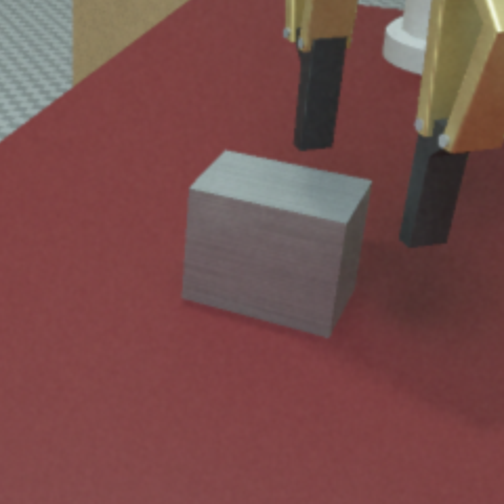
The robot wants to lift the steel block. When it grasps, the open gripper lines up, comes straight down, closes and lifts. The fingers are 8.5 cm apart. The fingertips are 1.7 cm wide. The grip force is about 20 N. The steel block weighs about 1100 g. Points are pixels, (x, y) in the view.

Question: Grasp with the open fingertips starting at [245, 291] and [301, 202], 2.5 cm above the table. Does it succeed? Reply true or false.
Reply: true
